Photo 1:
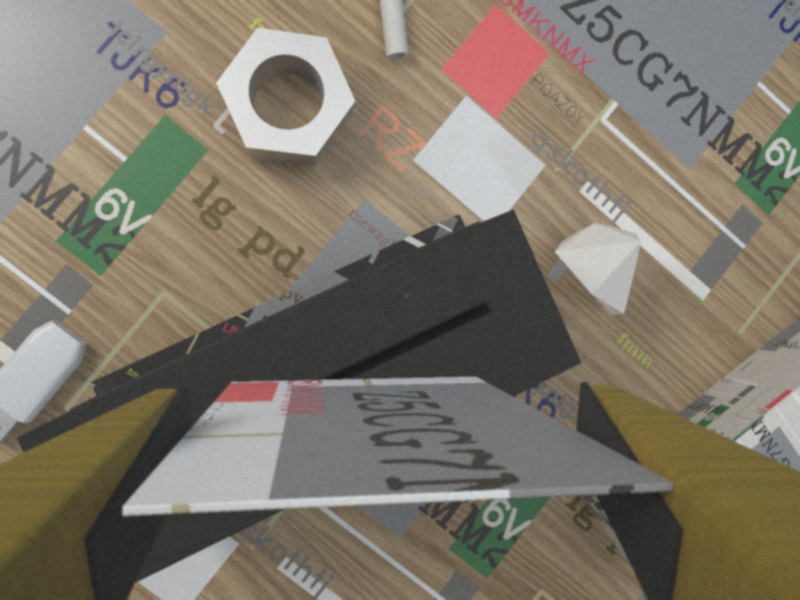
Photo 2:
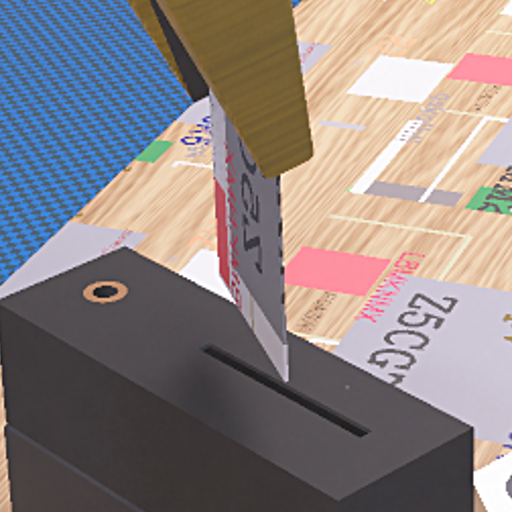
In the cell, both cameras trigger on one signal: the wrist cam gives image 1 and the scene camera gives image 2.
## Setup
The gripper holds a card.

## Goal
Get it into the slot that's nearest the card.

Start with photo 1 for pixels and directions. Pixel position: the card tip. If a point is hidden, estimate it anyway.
[356, 381]
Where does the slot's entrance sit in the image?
[386, 355]
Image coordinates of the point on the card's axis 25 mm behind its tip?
[365, 399]
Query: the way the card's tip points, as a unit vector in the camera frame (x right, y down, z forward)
[-0.13, -0.02, 0.99]
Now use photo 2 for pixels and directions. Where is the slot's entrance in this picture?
[282, 388]
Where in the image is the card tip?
[252, 327]
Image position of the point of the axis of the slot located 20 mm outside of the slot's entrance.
[279, 313]
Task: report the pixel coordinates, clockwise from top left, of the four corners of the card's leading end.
[220, 279], [224, 278], [286, 379], [283, 379]
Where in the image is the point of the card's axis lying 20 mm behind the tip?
[248, 251]
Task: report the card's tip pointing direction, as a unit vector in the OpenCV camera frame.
[0.04, 0.92, 0.38]
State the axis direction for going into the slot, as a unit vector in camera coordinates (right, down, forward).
[0.04, 0.92, 0.38]
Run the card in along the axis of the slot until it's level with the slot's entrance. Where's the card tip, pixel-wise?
[254, 375]
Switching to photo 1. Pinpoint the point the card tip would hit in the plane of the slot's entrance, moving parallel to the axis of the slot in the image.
[353, 374]
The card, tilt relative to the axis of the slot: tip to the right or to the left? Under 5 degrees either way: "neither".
neither
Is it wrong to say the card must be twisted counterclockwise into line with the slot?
No
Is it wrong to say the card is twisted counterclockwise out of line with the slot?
Yes
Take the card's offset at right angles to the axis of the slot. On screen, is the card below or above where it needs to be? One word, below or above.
below
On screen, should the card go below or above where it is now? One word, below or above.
above
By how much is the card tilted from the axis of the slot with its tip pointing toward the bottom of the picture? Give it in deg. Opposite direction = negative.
0
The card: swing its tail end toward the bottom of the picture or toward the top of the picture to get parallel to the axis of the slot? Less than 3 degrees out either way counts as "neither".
neither
